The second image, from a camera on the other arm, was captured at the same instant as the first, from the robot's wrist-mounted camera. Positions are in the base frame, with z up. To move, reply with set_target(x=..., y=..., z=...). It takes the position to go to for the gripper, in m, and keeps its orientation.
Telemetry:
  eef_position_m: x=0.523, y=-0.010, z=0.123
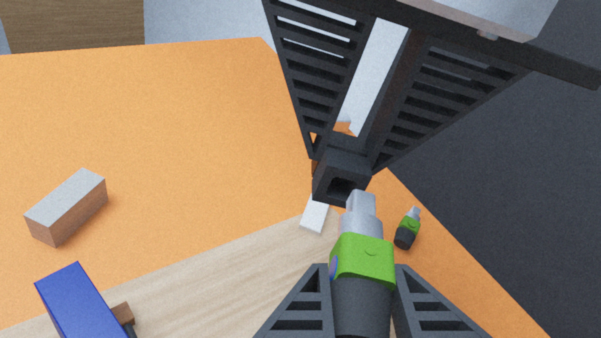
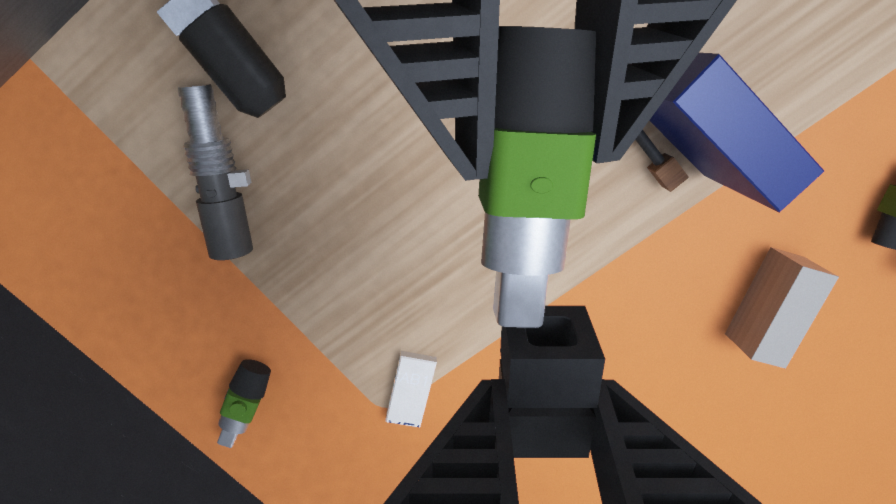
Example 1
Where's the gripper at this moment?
x=0.523, y=-0.010, z=0.123
